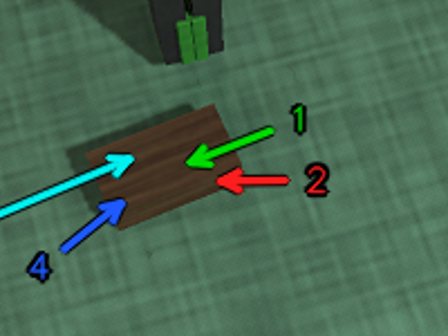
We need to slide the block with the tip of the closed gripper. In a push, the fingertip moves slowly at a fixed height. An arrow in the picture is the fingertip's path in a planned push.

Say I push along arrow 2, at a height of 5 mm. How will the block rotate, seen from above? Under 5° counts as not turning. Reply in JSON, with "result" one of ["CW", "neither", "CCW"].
{"result": "neither"}
